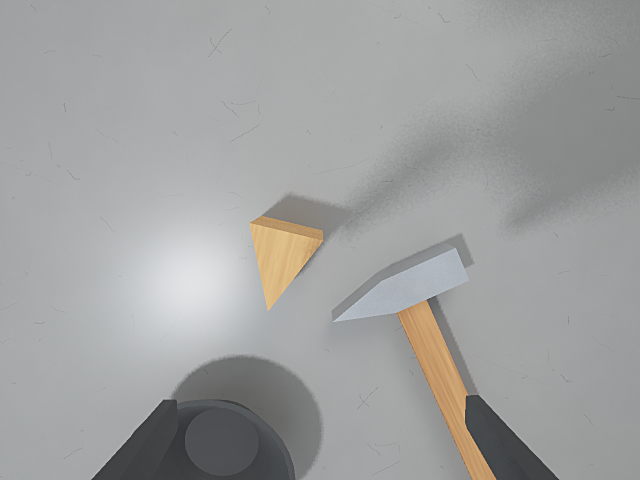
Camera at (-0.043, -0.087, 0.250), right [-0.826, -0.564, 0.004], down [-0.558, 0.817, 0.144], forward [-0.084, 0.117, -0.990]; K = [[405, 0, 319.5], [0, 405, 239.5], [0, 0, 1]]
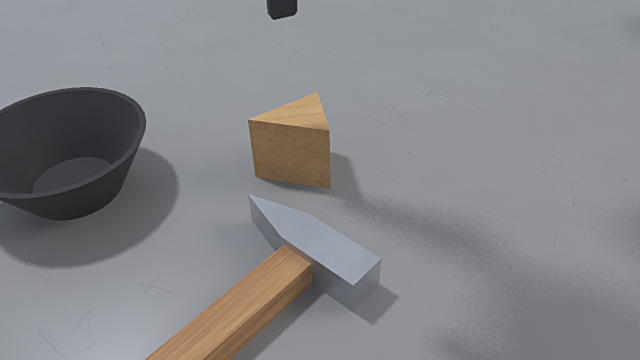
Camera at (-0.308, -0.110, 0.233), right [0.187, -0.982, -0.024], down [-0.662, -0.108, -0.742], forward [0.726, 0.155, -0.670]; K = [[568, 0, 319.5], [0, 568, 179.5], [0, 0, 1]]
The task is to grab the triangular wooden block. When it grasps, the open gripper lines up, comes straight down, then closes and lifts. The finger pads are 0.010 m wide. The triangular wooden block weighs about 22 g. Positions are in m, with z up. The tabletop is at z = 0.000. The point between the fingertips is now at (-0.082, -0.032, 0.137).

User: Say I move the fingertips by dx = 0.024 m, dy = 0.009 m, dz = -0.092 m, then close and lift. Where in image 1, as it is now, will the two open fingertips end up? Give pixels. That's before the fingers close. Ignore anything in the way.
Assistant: (190, 301) and (355, 299)

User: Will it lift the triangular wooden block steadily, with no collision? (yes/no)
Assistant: no

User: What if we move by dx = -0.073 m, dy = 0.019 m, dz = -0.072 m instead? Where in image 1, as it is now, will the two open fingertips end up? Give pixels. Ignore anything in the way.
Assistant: (333, 436) and (507, 434)

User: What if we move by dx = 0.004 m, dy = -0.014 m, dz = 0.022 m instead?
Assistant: (161, 411) and (519, 406)
